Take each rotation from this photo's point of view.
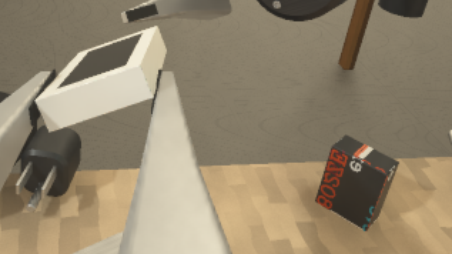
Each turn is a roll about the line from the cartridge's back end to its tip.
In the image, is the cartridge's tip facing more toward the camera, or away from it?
Away

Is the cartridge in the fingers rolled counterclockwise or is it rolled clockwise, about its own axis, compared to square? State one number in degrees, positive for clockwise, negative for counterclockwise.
-19

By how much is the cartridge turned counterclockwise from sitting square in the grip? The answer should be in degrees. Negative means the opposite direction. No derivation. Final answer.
19
